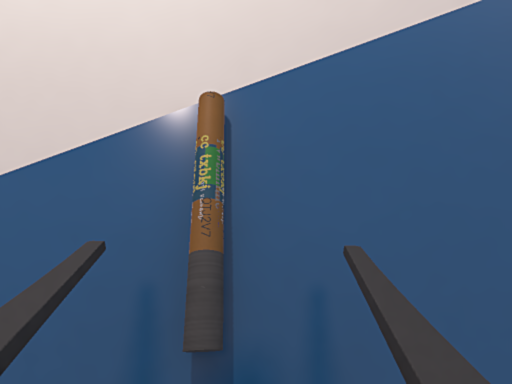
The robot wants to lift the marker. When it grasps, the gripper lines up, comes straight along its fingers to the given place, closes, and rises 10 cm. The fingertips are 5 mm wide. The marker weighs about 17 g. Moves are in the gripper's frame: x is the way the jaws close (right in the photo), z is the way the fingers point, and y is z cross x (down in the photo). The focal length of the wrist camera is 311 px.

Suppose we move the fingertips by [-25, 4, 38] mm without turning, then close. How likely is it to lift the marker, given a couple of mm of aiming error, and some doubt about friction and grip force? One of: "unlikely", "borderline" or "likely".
likely
